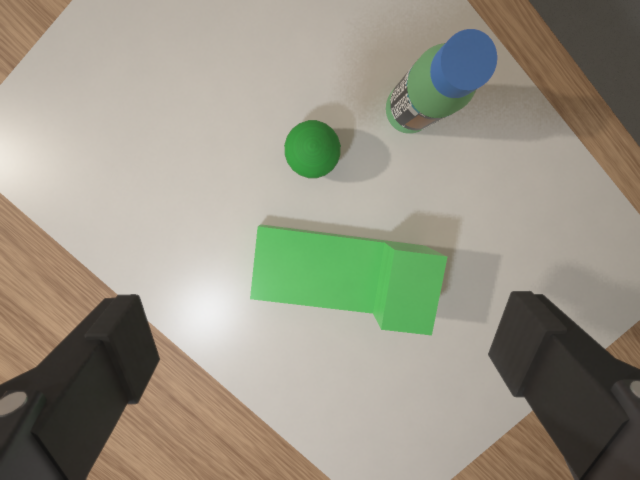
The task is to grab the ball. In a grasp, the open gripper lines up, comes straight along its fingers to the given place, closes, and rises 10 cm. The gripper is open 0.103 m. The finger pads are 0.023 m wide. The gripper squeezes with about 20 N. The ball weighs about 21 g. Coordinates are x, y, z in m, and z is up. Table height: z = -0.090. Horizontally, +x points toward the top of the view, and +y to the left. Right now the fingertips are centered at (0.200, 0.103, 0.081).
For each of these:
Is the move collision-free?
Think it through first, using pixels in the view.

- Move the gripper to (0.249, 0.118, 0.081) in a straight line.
Path of the gripper's tip: (327, 326) to (272, 157)
Height above the table: 0.171 m to 0.171 m
Nothing is in the way.
Answer: Yes
